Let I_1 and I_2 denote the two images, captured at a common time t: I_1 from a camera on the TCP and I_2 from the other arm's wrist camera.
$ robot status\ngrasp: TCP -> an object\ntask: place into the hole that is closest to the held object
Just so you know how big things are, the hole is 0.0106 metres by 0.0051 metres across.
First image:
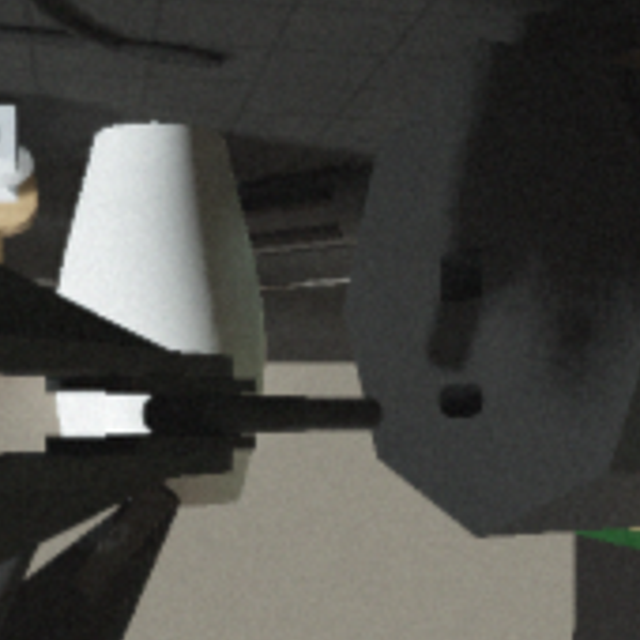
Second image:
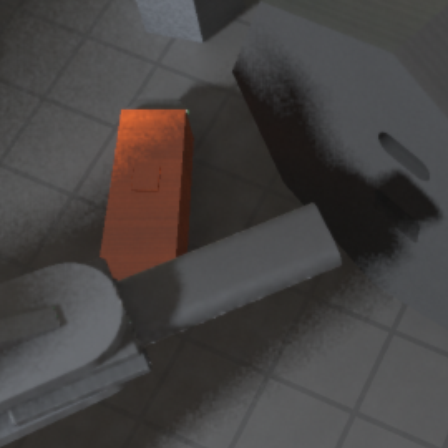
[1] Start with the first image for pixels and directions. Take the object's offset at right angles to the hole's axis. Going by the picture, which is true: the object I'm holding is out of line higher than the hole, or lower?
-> lower
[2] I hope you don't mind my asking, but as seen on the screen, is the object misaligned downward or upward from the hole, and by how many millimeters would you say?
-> Downward, 2.1 mm
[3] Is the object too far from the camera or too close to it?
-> Too far from the camera, by 1.4 mm.
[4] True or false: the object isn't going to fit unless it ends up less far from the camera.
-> True
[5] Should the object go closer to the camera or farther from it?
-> Closer
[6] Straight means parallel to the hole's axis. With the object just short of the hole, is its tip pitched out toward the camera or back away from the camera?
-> Back away from the camera
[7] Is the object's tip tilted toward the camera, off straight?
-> No.
